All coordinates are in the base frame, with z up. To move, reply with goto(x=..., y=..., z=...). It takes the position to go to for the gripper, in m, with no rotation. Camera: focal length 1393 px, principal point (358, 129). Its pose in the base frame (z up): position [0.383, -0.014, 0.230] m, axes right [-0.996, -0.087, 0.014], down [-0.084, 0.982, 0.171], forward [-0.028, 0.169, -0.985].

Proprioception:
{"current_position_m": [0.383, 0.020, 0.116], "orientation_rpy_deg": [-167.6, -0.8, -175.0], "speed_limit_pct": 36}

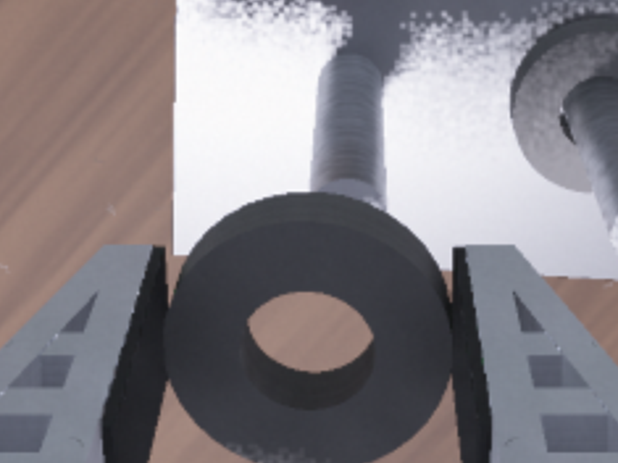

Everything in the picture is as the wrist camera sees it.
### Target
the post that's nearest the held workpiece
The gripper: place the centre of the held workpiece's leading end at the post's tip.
goto(x=0.380, y=0.020, z=0.079)

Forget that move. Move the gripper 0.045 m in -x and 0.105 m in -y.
goto(x=0.338, y=-0.085, z=0.116)
